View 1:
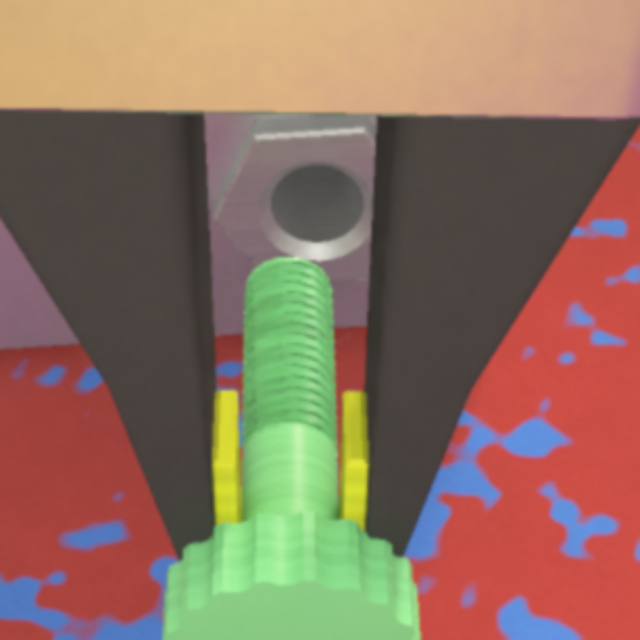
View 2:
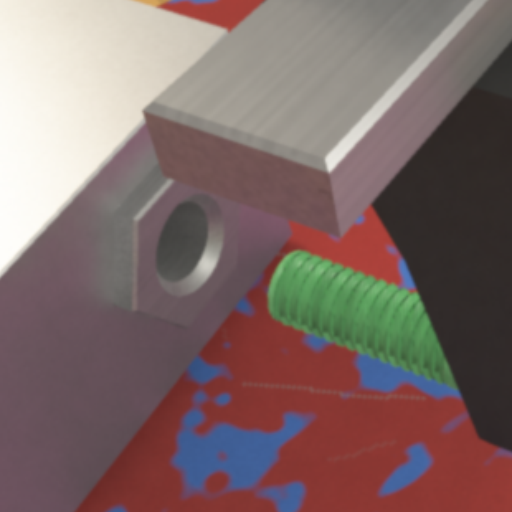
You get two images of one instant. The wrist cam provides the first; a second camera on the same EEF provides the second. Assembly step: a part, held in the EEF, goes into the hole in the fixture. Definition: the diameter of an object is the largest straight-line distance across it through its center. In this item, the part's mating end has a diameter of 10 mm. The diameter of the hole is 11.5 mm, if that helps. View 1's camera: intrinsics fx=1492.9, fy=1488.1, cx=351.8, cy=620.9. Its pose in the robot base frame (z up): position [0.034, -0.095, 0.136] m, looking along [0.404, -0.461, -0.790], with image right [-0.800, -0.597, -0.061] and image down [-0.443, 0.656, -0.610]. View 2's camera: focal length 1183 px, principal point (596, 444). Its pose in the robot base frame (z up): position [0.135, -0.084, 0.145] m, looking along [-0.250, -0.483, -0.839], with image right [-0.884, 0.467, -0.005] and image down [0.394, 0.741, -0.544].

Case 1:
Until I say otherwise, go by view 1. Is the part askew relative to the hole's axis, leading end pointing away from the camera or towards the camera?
Towards
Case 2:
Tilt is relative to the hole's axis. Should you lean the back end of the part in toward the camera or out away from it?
toward
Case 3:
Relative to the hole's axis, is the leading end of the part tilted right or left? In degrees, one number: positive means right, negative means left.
0
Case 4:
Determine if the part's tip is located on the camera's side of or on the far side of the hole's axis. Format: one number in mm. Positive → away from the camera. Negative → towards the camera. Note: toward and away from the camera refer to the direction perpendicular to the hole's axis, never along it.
-3.5
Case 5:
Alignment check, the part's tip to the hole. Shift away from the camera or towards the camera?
Away
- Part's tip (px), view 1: (288, 288)
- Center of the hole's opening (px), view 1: (317, 212)
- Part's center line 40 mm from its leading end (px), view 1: (290, 567)
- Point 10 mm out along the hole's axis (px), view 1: (318, 265)
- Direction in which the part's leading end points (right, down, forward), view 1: [-0.03, -0.81, 0.59]
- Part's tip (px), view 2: (288, 285)
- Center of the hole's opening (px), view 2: (191, 245)
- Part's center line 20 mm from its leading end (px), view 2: (424, 336)
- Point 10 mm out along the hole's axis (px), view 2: (252, 267)
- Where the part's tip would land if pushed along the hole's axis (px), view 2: (169, 242)
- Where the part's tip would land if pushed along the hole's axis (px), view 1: (288, 188)
